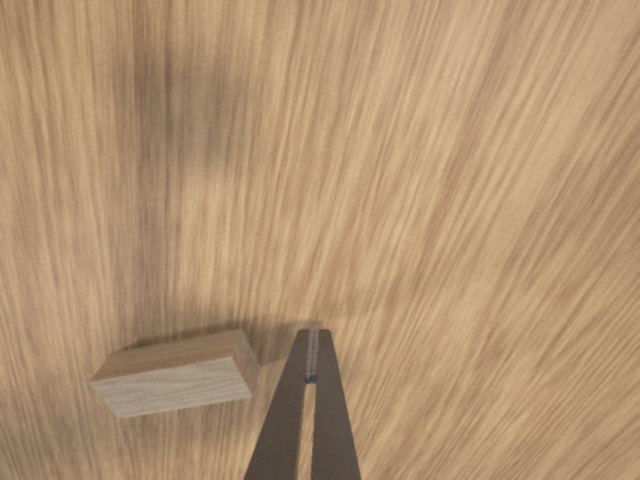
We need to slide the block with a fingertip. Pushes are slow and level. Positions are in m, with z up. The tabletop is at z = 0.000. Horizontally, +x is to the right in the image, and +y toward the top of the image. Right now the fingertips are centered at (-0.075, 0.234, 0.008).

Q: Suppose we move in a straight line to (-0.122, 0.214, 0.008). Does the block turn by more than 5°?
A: No.

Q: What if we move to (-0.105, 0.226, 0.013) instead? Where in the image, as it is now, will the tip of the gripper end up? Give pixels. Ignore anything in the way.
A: (247, 353)

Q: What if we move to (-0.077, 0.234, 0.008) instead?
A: (310, 332)
